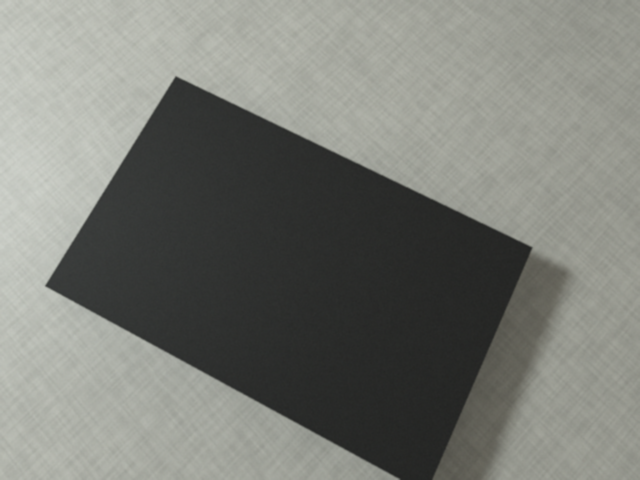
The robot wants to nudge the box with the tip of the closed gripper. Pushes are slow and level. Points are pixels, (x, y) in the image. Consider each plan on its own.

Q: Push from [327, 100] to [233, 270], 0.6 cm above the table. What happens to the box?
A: It slides, and turns counterclockwise by about 30° (seen from above).

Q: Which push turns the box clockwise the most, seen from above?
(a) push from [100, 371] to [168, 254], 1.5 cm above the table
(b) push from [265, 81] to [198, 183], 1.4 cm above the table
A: (a)
